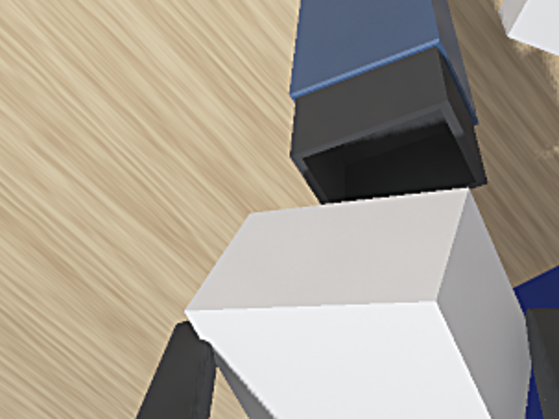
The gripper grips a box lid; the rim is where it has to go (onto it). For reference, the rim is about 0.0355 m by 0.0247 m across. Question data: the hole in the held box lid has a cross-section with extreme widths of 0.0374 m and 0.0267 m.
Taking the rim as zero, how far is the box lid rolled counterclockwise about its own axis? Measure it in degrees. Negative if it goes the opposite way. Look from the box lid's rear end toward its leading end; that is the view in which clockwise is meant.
1
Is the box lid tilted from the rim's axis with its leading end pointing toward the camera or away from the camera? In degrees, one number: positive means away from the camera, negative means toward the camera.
4
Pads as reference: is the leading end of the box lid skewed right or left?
Right
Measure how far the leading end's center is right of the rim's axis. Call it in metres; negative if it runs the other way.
-0.0020
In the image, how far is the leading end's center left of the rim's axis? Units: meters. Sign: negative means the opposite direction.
0.0020
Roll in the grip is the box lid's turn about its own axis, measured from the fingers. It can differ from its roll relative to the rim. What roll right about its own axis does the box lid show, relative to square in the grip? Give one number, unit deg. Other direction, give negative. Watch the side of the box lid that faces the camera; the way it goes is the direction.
-22
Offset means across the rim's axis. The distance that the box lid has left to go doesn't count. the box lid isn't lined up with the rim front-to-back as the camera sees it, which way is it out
forward, toward the camera
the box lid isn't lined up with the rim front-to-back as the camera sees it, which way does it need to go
back, away from the camera
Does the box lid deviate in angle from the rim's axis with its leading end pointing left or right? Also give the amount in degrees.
Right, 20 deg
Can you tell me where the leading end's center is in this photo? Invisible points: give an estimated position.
[386, 272]
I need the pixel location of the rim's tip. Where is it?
[390, 170]
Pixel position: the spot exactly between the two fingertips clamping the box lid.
[372, 323]
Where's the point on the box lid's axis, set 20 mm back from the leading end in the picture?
[344, 380]
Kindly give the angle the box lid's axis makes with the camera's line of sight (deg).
50 deg
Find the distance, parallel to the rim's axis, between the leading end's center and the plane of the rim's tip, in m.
0.0318 m
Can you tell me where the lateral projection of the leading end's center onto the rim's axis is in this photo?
[400, 303]
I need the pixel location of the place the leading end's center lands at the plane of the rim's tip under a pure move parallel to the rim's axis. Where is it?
[378, 142]
